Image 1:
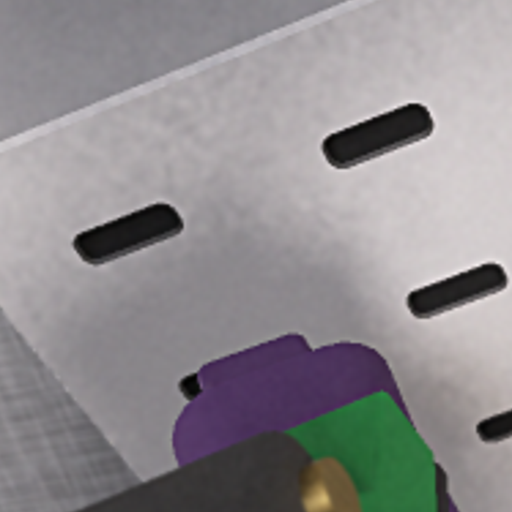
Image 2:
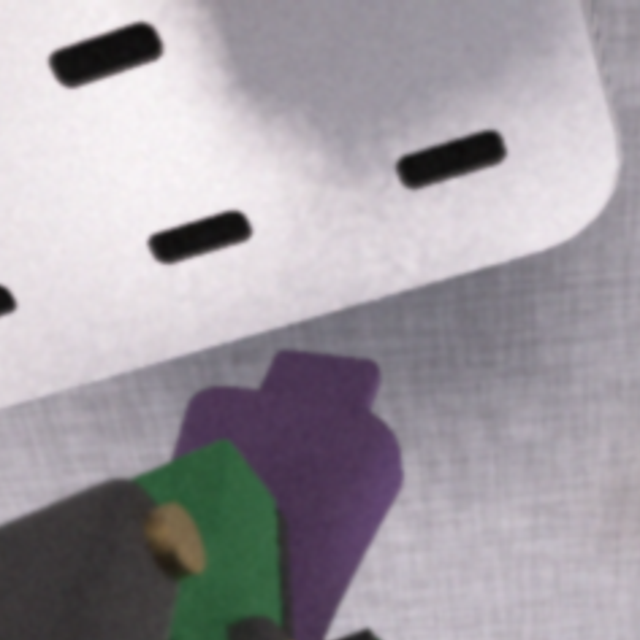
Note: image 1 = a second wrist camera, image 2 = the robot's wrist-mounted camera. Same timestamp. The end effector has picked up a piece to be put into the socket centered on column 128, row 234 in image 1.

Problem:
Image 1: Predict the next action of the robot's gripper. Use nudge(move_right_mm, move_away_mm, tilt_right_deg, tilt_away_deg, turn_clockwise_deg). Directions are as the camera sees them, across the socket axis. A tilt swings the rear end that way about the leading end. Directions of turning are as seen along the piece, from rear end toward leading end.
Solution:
nudge(-12.1, 7.0, -15, 8, -14)
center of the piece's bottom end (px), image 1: x=252, y=361
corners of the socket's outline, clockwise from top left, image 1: x=72, y=240, x=166, y=203, x=183, y=228, x=91, y=264
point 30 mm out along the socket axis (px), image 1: x=123, y=421
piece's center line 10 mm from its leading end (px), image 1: x=284, y=418
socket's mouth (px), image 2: x=451, y=160
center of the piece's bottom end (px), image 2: x=328, y=366
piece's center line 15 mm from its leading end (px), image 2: x=282, y=476
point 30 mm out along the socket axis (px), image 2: x=464, y=330
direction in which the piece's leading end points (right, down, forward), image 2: [0.25, -0.78, 0.57]
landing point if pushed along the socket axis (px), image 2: x=331, y=200
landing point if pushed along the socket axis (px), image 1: x=242, y=185
